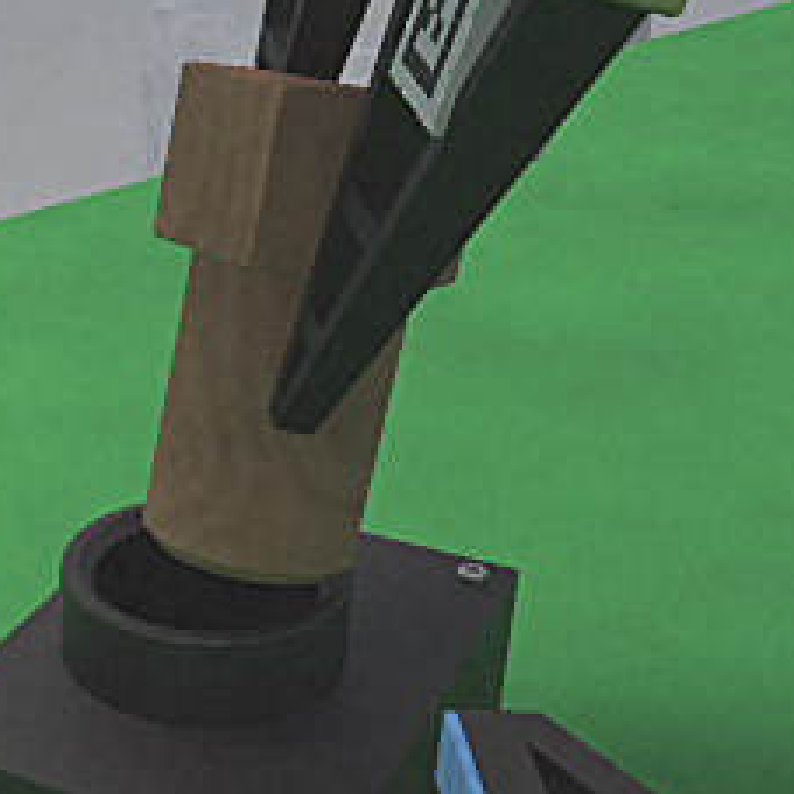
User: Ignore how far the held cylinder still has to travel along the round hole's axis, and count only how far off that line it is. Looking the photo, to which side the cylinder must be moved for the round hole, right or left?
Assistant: Left
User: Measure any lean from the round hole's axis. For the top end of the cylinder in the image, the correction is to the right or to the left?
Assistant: left
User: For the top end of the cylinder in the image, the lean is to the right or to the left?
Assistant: right
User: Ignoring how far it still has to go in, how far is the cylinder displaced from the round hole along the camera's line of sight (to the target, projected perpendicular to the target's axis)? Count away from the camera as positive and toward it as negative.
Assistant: -3.2 mm
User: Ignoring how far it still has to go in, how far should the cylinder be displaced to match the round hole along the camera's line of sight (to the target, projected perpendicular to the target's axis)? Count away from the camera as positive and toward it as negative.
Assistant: +3.2 mm
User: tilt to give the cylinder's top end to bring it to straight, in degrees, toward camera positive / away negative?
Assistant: +11°
